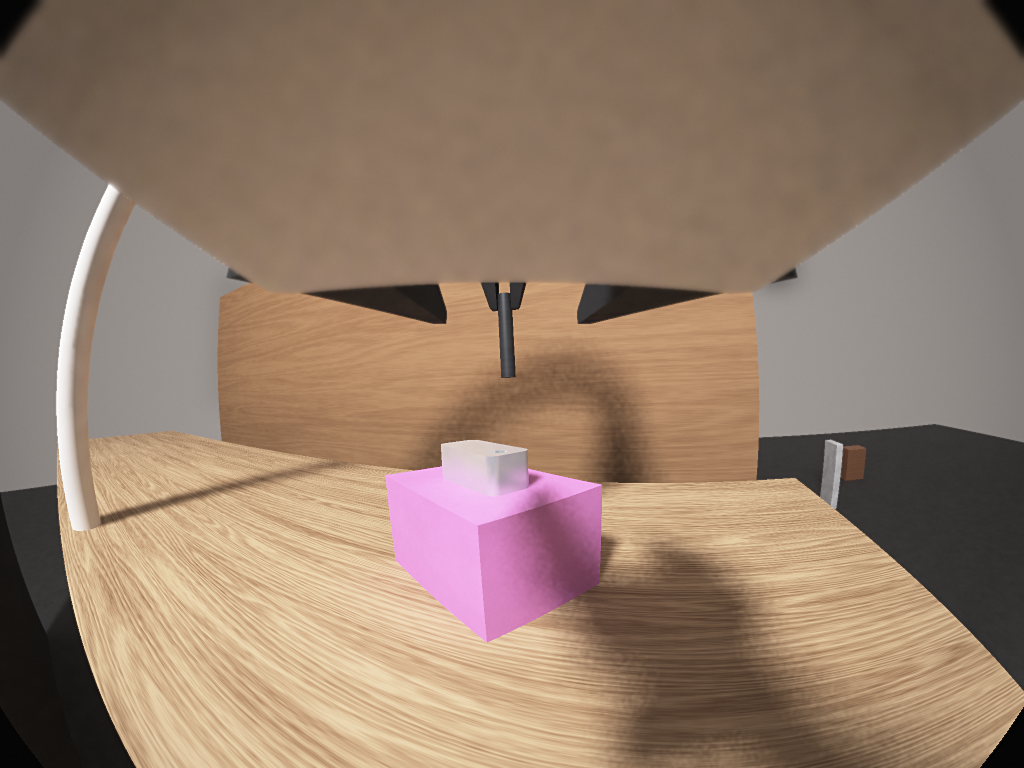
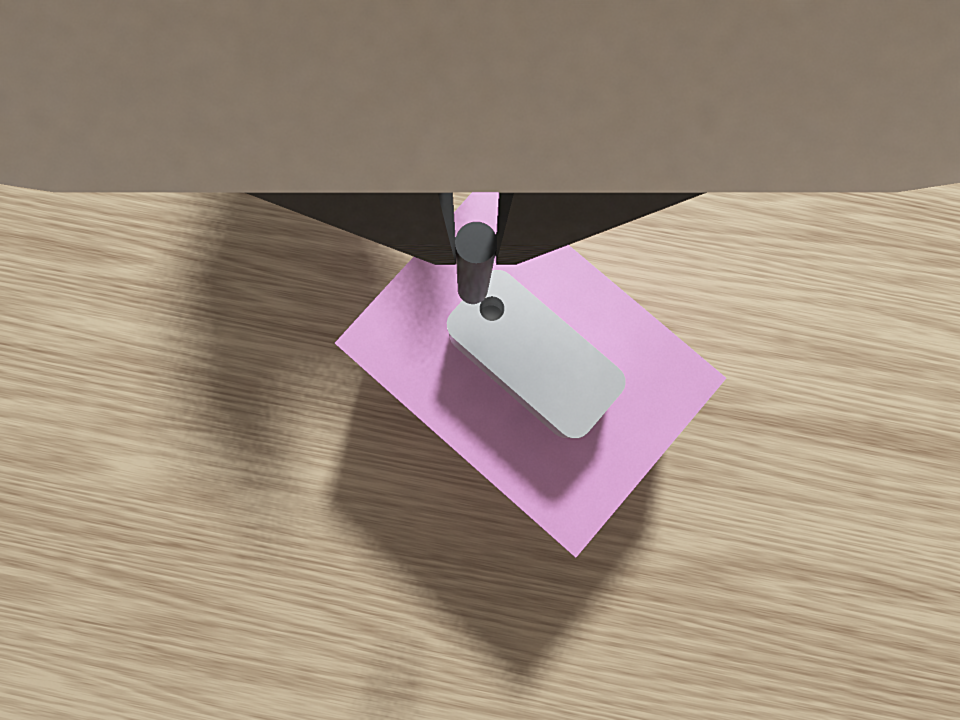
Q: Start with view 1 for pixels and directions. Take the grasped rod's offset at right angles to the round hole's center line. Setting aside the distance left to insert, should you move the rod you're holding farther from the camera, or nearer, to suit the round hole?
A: Nearer
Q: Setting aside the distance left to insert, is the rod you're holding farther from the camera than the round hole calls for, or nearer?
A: Farther
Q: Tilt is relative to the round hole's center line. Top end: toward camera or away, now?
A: away
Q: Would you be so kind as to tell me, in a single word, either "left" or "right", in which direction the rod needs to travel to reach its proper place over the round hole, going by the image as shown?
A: left
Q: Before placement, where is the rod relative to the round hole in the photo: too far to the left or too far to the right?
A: It's too far to the right.
